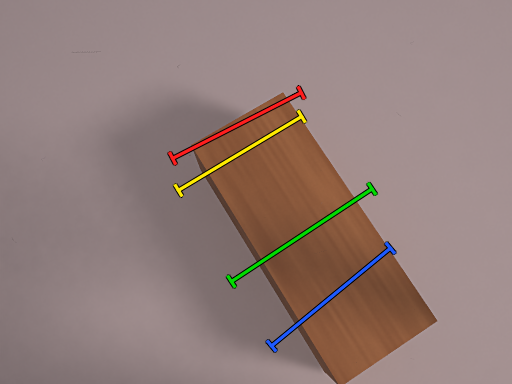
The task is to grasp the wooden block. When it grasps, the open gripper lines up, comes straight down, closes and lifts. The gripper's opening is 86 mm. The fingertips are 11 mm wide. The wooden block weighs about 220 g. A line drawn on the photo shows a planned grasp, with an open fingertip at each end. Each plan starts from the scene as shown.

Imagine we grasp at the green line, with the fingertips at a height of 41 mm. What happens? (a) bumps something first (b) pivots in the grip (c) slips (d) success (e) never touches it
d

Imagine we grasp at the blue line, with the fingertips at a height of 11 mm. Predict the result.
It's held firmly, and lifts cleanly.

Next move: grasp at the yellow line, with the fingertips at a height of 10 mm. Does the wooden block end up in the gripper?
Yes.
